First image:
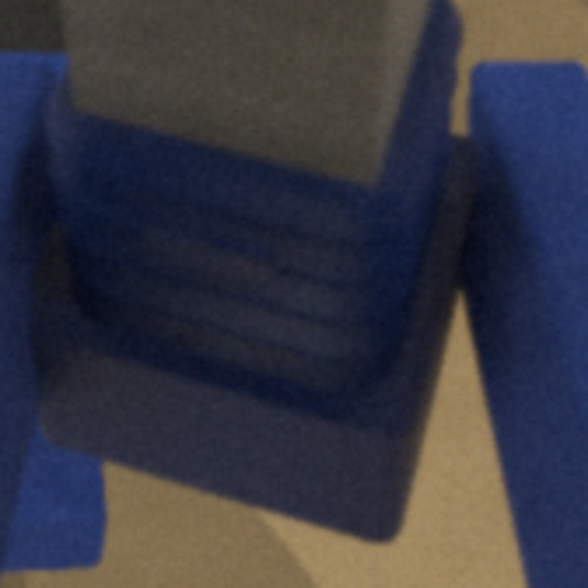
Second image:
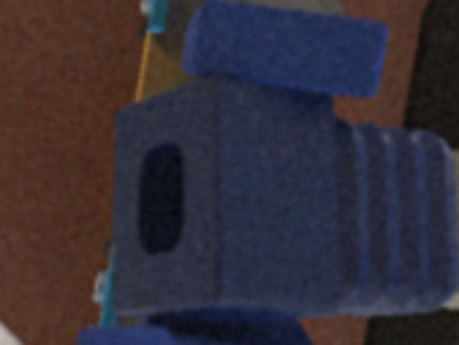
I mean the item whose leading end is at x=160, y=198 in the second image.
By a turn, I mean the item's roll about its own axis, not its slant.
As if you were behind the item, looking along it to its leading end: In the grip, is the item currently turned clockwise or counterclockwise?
clockwise

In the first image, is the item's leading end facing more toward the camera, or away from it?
away

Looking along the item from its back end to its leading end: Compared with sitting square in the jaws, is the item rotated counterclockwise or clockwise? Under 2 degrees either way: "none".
clockwise

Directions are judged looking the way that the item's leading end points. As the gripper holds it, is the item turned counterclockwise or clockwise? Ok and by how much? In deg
clockwise, 17 degrees
